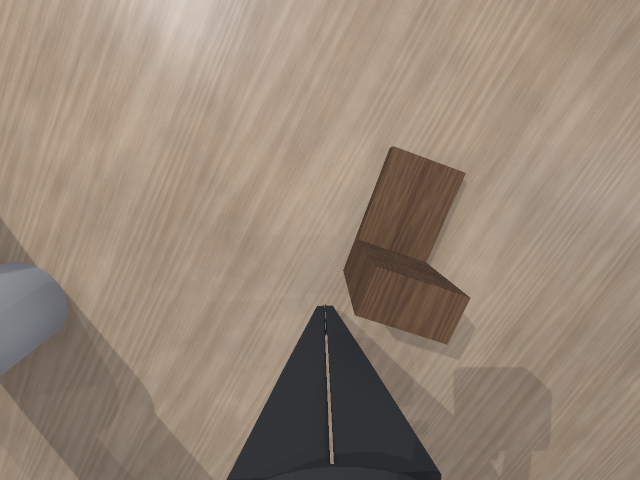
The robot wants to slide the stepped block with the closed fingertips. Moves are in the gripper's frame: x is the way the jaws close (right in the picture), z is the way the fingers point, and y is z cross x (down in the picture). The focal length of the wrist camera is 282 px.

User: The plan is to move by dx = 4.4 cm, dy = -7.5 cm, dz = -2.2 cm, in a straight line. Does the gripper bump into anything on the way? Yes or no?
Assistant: Yes

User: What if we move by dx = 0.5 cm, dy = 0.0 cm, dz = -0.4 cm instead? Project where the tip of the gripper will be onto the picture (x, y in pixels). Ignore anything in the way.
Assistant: (332, 315)

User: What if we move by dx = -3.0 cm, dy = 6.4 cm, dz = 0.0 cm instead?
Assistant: (288, 386)

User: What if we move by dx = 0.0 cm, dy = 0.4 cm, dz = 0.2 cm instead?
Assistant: (325, 315)
